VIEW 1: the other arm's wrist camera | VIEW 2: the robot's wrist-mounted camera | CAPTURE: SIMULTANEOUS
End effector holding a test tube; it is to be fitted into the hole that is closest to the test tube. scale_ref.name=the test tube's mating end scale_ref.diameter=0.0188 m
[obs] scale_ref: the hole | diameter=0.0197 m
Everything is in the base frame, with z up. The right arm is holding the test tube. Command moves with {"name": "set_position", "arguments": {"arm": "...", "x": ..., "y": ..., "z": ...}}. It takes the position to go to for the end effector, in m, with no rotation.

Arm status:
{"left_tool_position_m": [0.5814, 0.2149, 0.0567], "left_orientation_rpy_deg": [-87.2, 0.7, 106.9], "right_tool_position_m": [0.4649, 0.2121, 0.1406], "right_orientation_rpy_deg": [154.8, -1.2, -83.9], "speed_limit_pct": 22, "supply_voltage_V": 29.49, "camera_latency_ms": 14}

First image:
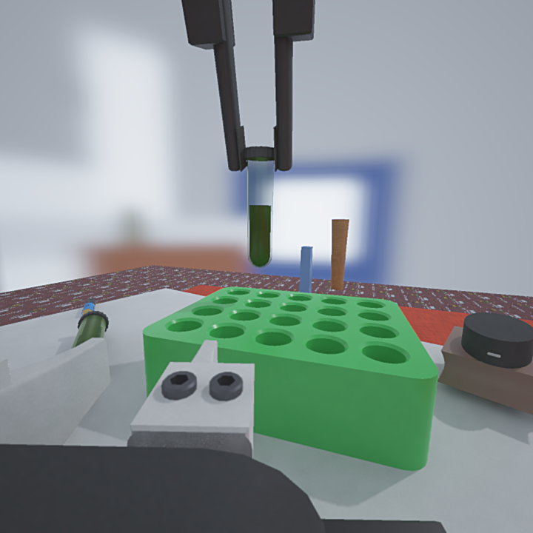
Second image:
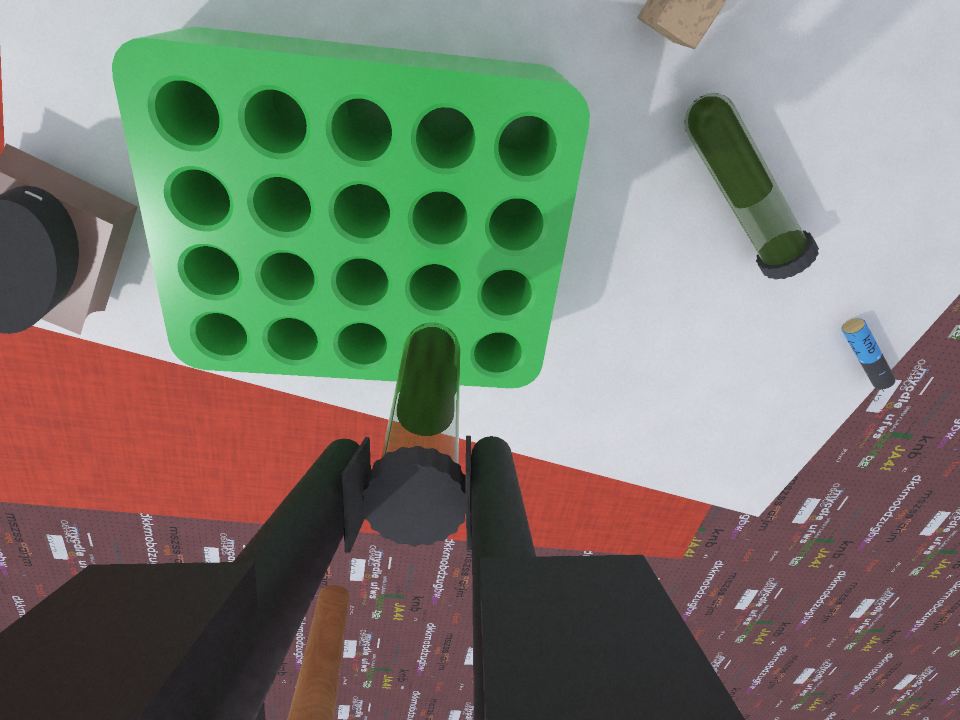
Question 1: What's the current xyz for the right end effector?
[0.4649, 0.2121, 0.1406]
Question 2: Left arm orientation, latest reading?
[-87.2, 0.7, 106.9]
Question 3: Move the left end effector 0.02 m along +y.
{"name": "set_position", "arguments": {"arm": "left", "x": 0.5814, "y": 0.2349, "z": 0.0567}}
